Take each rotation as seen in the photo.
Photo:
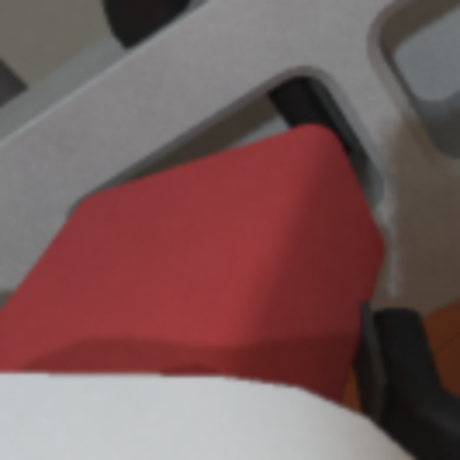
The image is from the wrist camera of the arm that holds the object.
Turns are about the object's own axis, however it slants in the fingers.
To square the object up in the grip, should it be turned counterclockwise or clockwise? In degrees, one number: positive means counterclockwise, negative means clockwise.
-27

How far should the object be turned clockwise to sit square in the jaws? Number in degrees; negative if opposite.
27
